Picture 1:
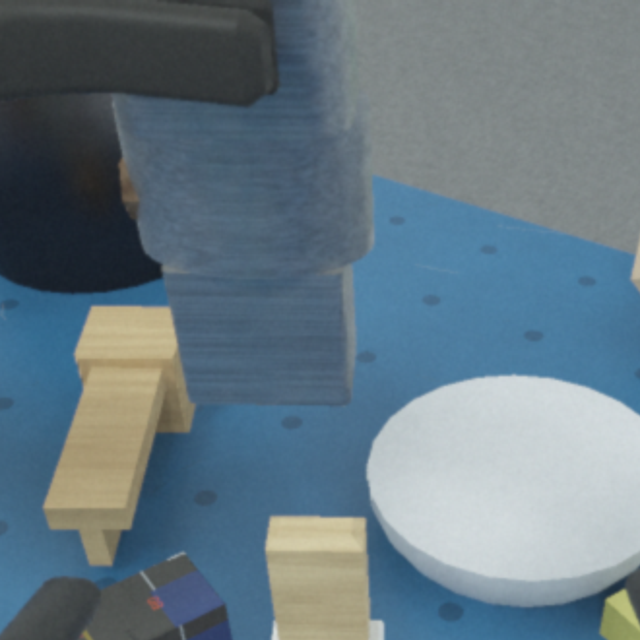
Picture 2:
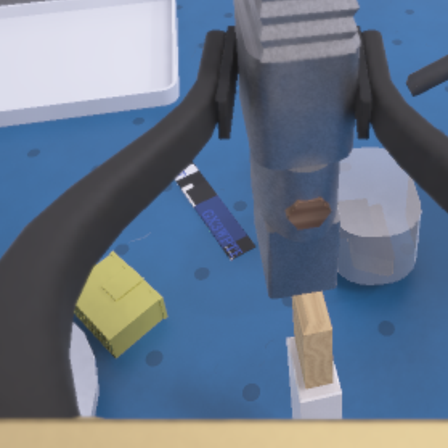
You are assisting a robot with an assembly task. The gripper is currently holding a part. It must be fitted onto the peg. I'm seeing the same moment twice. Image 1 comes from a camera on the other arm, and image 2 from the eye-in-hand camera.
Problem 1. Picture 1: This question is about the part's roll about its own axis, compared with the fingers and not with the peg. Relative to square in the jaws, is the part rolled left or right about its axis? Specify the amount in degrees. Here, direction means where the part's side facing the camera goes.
11° right

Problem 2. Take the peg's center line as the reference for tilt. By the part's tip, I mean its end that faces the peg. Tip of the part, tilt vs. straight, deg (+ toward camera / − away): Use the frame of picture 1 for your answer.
-2°

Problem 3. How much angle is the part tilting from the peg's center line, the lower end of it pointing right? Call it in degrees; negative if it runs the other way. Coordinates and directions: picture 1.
0

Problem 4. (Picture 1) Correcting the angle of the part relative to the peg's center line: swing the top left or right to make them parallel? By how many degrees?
0°

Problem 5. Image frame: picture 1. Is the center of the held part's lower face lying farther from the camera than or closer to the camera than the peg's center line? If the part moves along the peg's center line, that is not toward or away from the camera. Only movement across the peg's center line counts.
Farther

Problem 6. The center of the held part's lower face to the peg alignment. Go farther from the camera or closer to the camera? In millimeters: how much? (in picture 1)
5 mm closer

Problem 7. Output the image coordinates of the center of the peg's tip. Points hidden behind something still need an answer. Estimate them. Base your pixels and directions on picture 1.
(315, 525)

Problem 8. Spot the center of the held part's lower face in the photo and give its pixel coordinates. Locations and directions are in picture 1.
(274, 372)

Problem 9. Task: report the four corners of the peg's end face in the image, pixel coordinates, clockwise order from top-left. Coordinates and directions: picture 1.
(280, 516), (352, 517), (351, 534), (277, 533)

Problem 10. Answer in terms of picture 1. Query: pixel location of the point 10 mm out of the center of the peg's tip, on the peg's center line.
(311, 480)

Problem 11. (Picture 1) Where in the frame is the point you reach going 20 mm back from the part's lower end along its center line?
(260, 257)

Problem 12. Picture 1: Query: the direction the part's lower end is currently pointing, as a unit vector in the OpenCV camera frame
[-0.01, 0.66, 0.75]

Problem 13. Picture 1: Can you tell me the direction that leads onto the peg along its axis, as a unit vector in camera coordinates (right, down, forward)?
[-0.01, 0.69, 0.73]

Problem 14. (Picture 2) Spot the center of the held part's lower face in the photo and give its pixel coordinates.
(293, 252)

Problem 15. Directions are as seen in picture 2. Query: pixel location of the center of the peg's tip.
(310, 301)

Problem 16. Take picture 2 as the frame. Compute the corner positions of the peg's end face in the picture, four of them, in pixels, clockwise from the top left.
(299, 284), (313, 281), (323, 320), (308, 323)

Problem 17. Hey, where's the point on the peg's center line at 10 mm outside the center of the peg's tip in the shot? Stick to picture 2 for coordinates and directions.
(310, 278)

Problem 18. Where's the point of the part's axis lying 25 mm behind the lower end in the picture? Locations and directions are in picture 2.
(293, 178)

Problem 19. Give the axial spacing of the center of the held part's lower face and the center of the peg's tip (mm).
28

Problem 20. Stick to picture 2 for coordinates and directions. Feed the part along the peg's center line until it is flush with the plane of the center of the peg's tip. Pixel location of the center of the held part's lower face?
(297, 320)

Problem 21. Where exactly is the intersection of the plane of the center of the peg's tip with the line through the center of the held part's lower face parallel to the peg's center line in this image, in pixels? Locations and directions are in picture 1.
(290, 506)

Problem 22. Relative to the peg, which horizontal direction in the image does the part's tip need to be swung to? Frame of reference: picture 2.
Right
